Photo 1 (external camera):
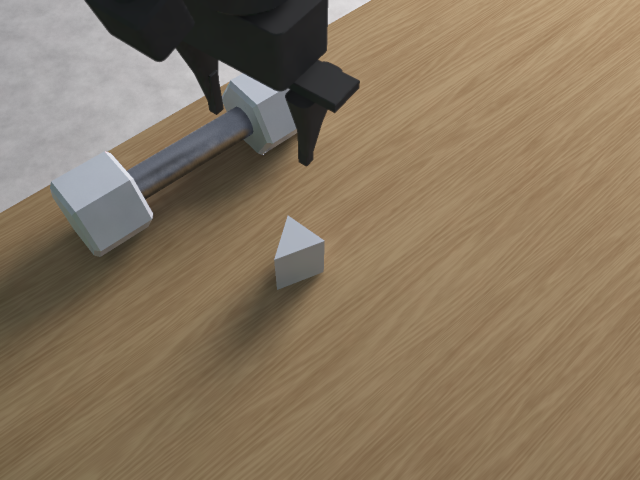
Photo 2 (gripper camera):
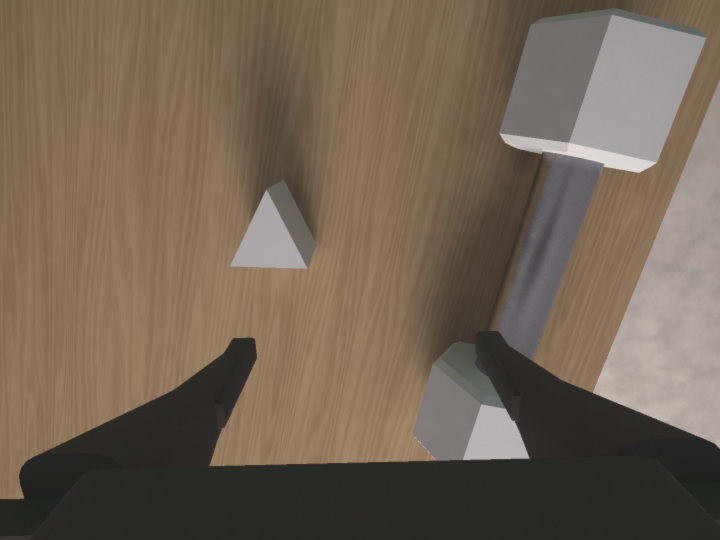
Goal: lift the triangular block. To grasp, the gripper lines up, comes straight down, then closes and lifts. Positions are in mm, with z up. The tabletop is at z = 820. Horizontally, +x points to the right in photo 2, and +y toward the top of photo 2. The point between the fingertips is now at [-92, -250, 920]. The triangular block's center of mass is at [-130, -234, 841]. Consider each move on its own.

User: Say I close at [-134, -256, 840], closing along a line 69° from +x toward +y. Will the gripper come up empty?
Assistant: Yes

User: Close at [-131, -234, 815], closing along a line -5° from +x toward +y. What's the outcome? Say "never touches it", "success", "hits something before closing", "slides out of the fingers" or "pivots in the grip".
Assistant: hits something before closing

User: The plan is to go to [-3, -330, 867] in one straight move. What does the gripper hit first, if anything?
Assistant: The dumbbell

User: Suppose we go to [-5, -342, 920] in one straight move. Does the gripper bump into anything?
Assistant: No.
